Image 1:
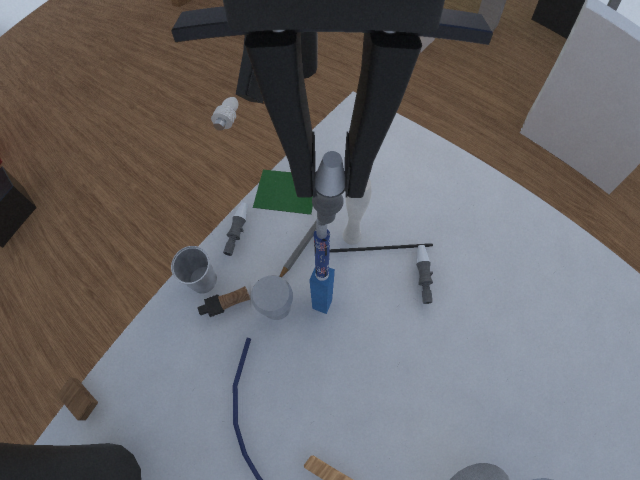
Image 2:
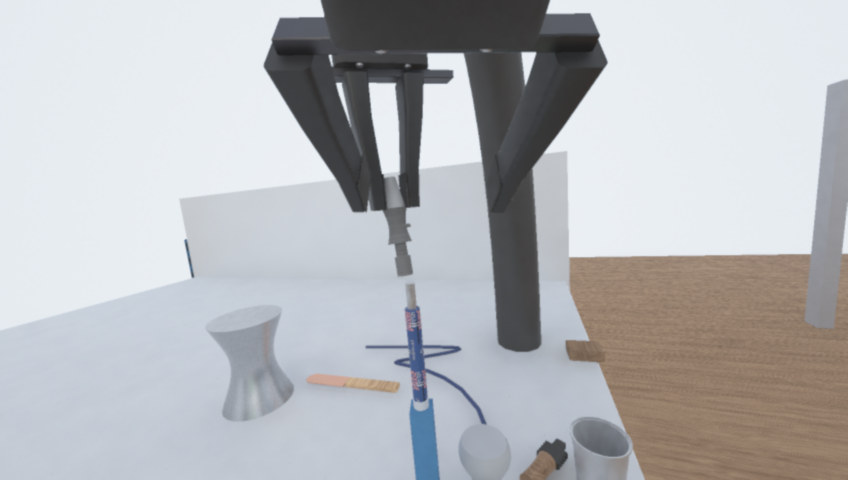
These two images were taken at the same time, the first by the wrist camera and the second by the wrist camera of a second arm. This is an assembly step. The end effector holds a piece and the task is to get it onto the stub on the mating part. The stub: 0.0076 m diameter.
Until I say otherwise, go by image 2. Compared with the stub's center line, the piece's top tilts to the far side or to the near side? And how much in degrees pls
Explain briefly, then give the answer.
If it were straight, the piece would be seen about 76° from end-on
It's seen about 84° from end-on
Its top leans 84 - 76 = 8° to the far side, so its bottom points to the near side
=> 8° to the far side

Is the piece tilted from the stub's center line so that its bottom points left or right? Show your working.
Bottom at (405, 275)
50 mm back along its center line: (394, 211)
If it were straight, that would be at (399, 210)
The difference has a component of 4.5 px left
At about 1.31 px/mm, that's 4.5 / 1.31 = 3.4 mm
Its top leans asin(3.4 / 50) = 4° that way, so its bottom points right
=> Right

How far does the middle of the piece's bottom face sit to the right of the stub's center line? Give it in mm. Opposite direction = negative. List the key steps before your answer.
Bottom at (405, 275), stub at (409, 282)
Gap along the axis ≈ 6.8 mm
Pushed straight on, it lands at (406, 283)
Its miss has a component of 3.5 px left
Scale that way ≈ 1.29 px/mm
Offset = 3.5 / 1.29 = 2.7 mm
=> -2.7
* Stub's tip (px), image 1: (321, 220)
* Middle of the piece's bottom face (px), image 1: (326, 215)
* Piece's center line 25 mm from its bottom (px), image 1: (327, 200)
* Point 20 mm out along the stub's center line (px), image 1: (321, 205)
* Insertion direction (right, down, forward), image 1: [0.02, 0.45, 0.89]
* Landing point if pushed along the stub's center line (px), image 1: (326, 220)

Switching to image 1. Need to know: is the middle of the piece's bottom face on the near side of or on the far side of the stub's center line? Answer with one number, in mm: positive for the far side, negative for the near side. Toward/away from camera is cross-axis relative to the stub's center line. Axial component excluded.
0.5
